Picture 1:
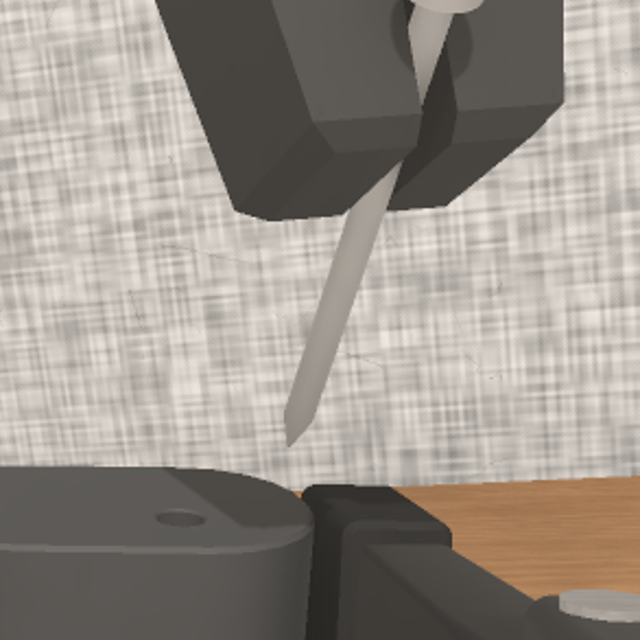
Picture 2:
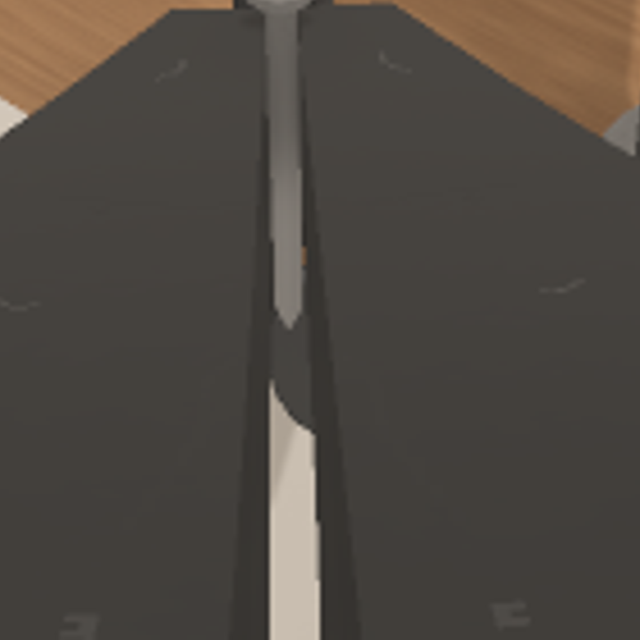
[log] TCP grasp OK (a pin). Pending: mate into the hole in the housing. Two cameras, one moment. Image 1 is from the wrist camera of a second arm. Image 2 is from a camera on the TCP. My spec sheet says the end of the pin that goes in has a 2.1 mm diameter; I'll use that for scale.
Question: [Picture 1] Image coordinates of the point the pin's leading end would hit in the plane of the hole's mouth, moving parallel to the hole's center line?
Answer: [284, 506]

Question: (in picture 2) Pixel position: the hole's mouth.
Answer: [392, 312]

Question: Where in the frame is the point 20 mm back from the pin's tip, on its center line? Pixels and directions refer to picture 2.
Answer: [285, 171]

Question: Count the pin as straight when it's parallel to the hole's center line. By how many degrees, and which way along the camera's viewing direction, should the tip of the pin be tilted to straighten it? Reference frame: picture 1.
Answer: 30.9° toward the camera

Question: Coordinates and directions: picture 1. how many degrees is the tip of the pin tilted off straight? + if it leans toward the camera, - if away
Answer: -30.9°

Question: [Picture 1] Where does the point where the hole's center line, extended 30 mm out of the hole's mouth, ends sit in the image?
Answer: [204, 88]

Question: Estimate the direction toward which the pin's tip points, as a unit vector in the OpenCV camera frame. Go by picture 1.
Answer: [-0.05, 0.64, 0.77]

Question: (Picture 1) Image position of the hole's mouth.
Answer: [180, 517]

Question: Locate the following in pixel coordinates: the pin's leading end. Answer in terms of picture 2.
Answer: [289, 327]

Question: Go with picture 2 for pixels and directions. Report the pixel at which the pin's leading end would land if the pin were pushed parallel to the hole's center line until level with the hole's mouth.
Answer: [292, 329]

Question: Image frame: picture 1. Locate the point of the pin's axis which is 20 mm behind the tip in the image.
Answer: [358, 236]

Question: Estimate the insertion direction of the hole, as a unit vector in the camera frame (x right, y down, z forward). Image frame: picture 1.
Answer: [-0.01, 0.95, 0.32]

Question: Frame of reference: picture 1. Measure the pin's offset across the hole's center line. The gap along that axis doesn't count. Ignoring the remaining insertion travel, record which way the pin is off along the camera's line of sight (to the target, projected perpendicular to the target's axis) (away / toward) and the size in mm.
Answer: Away, 4 mm

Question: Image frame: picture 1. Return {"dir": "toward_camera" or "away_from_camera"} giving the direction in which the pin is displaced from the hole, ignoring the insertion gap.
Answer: {"dir": "away_from_camera"}

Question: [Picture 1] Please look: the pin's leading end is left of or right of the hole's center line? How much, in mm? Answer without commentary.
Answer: 7 mm right

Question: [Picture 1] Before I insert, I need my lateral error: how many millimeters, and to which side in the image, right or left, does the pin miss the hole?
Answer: 7 mm, right

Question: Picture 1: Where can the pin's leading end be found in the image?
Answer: [288, 445]

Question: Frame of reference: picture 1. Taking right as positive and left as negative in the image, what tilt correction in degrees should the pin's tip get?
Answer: 8.5°

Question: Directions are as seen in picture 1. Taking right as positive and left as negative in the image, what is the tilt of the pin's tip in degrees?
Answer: -8.5°

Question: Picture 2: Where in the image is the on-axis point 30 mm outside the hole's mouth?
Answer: [396, 287]
